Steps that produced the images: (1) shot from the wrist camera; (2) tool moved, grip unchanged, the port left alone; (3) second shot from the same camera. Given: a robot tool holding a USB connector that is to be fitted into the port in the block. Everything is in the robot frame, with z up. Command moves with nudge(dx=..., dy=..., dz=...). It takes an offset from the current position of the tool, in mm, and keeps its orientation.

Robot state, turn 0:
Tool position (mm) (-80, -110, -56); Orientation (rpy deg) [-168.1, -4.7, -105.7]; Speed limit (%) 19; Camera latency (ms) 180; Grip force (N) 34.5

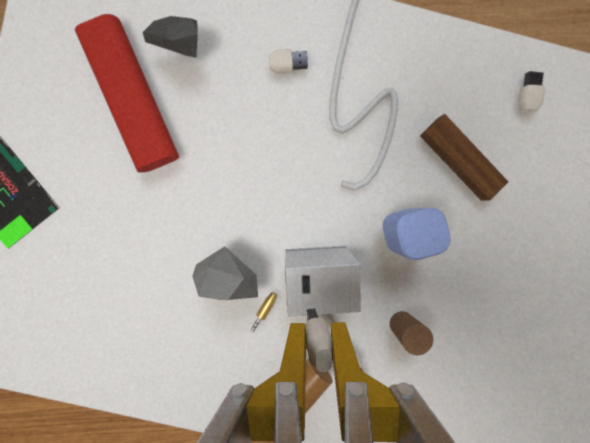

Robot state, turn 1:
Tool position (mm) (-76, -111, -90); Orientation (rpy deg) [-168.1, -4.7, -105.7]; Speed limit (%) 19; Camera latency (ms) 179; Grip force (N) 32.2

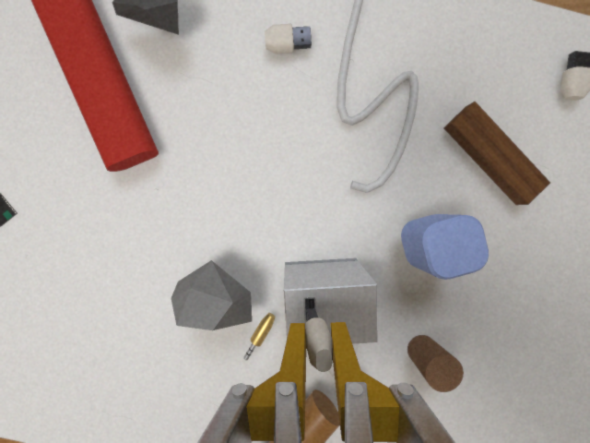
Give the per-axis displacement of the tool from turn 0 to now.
(4, -1, -34)
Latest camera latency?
179 ms
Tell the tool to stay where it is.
nudge(dx=0, dy=0, dz=0)
